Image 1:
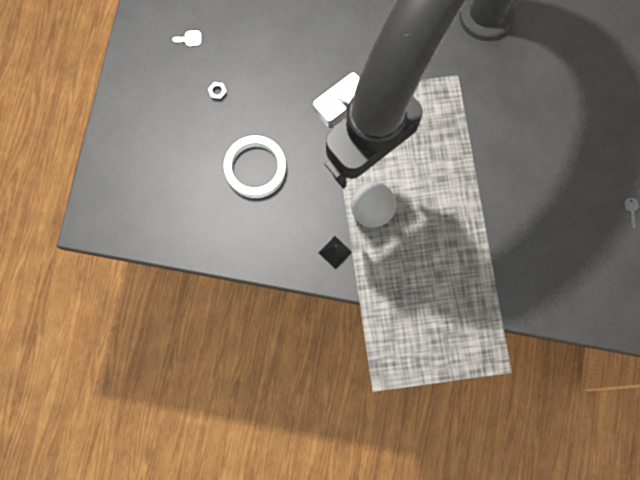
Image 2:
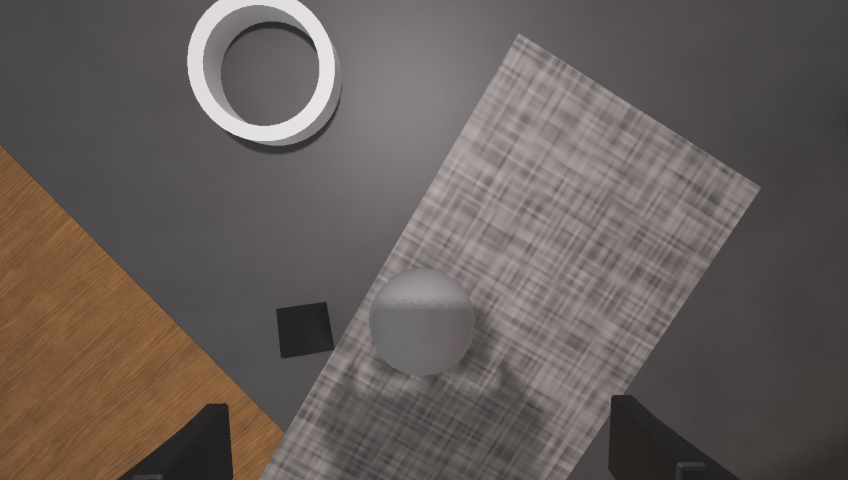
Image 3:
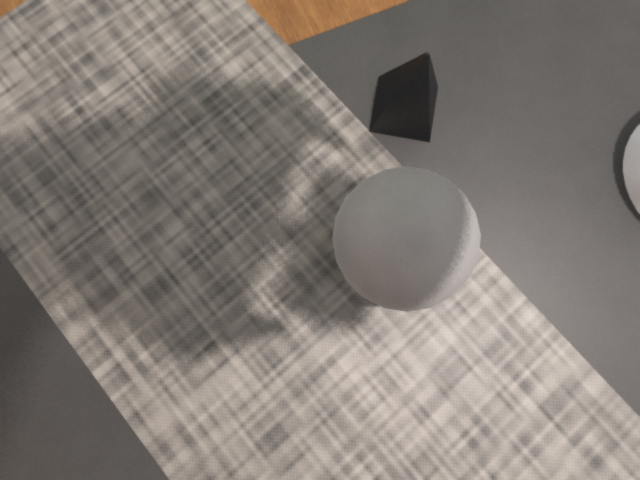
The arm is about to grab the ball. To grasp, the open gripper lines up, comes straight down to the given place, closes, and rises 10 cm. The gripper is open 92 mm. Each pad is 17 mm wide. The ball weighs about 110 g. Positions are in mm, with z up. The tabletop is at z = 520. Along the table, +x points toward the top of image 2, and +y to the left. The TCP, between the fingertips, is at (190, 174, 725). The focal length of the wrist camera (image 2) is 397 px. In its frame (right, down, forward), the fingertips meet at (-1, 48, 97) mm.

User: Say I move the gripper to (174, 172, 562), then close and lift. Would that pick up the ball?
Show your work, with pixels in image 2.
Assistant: Open fingertips: (352, 310) and (492, 308)
Their height above the table: 42 mm
Way in: clear.
The fingers overlap it by 29 mm from their tips.
Width at the pads: 68 mm
Once gripped, the pads press on it about 15° from head-on.
Weight: about 110 g
Center of mass: (421, 320), 10 mm horizontally from the middle of where it's gripped
The pads can hold that.
Answer: Yes.

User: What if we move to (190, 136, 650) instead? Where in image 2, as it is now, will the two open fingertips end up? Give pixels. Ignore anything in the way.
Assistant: (400, 333) and (612, 329)

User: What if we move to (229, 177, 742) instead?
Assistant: (164, 306) and (647, 297)
